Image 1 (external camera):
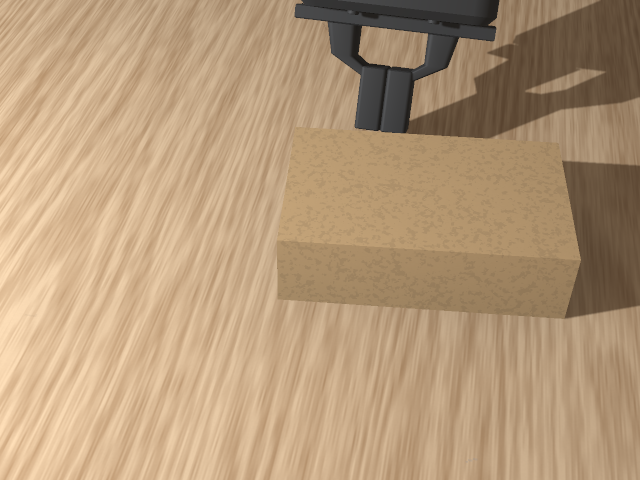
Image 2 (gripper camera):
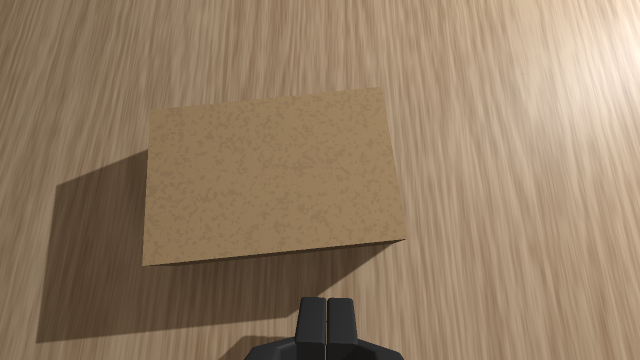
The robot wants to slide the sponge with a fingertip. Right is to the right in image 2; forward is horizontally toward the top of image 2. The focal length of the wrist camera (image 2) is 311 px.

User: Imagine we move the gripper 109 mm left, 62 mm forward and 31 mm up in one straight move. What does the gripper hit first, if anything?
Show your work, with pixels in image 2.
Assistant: Path of the gripper's tip: [326, 316] to [52, 160]
Height above the table: 12 mm to 43 mm
After 34 mm, a finger hits the sponge at [235, 257].
Answer: The sponge

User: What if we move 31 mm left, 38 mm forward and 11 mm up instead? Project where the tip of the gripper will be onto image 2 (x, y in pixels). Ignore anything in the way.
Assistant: [254, 225]
